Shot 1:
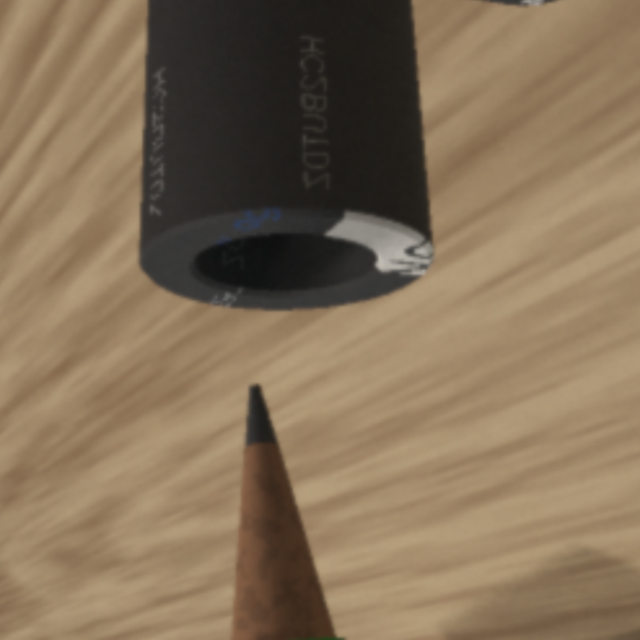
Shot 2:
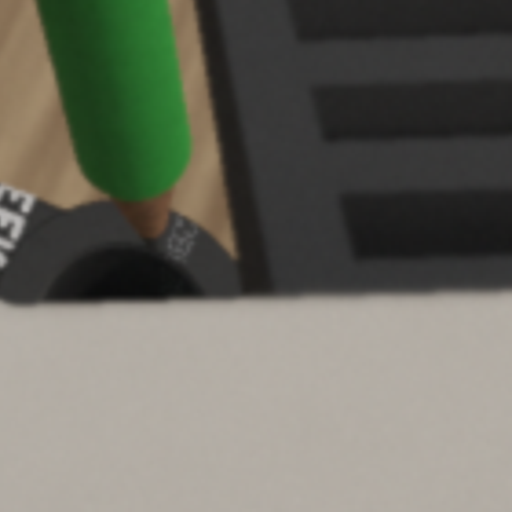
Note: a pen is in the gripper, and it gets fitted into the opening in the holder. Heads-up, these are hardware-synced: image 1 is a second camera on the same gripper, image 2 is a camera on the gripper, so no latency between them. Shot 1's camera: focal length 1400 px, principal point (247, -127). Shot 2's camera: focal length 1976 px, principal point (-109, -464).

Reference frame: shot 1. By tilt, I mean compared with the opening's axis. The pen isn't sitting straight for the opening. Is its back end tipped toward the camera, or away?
Away
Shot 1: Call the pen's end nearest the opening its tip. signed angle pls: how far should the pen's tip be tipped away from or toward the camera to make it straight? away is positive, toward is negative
+3°
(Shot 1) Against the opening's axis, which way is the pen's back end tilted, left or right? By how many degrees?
right, 6°
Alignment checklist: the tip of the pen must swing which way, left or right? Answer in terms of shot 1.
right
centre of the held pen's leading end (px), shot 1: (254, 385)
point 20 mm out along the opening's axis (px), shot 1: (293, 563)
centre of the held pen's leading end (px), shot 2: (154, 246)
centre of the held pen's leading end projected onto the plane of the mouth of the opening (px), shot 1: (253, 284)
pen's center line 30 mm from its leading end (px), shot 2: (113, 54)
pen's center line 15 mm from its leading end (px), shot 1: (280, 612)
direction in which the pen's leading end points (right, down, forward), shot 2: [0.19, 0.68, 0.71]
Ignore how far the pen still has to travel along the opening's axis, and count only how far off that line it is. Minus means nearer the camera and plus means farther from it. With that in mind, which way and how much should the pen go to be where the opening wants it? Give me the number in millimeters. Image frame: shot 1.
-4 mm
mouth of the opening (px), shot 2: (123, 331)
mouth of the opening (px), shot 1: (286, 267)
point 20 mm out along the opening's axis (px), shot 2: (123, 233)
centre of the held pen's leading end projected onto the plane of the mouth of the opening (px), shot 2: (153, 281)
